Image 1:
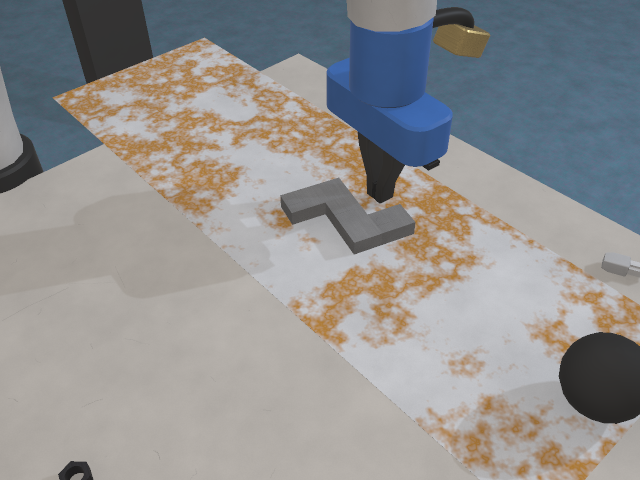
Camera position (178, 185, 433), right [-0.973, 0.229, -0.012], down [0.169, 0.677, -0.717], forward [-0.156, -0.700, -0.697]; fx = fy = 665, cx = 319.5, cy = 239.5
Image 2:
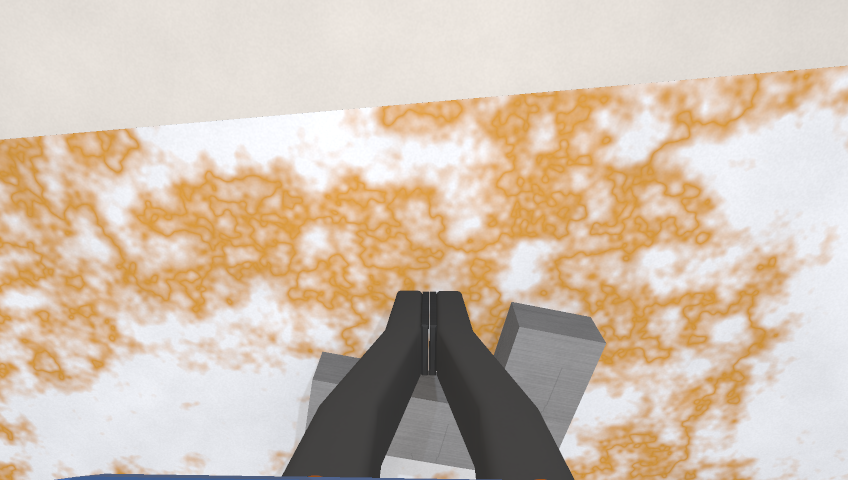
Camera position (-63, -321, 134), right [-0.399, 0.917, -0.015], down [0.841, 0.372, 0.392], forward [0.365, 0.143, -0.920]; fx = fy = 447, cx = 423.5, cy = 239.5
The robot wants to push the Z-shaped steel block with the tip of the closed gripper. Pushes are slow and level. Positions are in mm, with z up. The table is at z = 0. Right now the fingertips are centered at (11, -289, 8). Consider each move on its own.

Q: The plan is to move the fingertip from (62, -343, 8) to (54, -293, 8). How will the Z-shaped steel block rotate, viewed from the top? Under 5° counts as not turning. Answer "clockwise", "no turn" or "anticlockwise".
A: no turn

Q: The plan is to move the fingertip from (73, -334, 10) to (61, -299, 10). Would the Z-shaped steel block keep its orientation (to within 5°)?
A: Yes

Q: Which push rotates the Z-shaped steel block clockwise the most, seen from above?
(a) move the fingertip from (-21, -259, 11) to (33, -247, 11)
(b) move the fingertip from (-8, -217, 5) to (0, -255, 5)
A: (a)

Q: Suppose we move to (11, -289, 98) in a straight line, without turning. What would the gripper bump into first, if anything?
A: Nothing
